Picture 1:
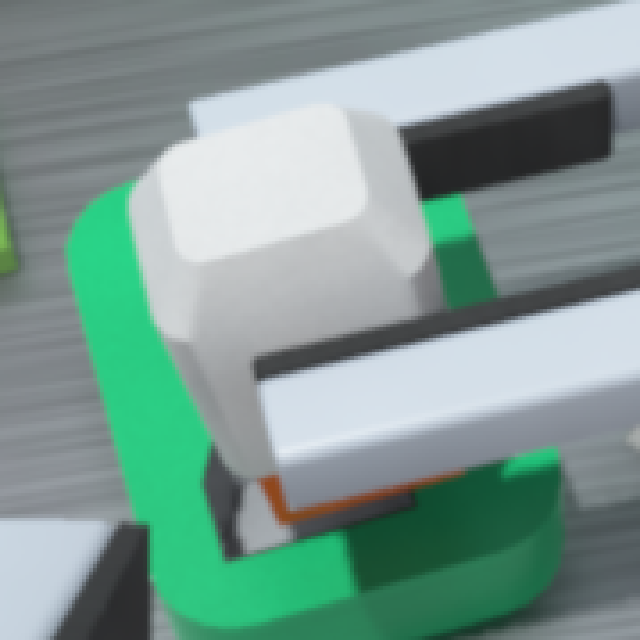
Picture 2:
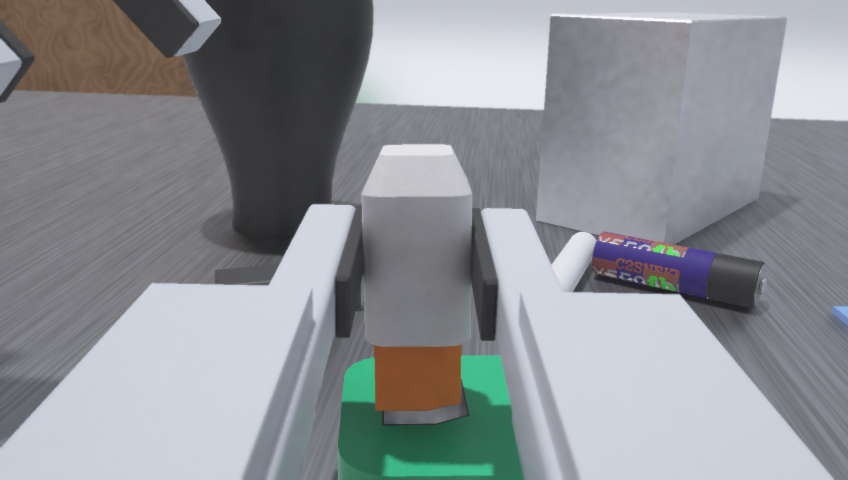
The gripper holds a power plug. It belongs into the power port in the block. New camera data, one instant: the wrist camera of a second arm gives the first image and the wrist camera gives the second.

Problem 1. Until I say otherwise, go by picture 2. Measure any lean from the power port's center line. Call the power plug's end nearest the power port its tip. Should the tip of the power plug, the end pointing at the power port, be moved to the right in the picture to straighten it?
No
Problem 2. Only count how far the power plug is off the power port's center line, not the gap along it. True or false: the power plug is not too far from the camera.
True
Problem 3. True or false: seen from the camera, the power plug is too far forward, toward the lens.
True
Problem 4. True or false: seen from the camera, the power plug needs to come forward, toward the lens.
False
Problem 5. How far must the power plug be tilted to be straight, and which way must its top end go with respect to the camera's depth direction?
5 degrees, top end toward the camera
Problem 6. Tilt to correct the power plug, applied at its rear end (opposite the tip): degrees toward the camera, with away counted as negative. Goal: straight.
5°
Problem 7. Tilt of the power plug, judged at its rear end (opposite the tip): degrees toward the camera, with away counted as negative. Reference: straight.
-5°
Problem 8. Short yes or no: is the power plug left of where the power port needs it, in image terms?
Yes
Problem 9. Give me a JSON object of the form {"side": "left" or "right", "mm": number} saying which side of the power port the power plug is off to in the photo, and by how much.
{"side": "left", "mm": 1.0}
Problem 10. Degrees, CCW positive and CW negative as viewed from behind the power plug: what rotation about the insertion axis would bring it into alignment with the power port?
3°
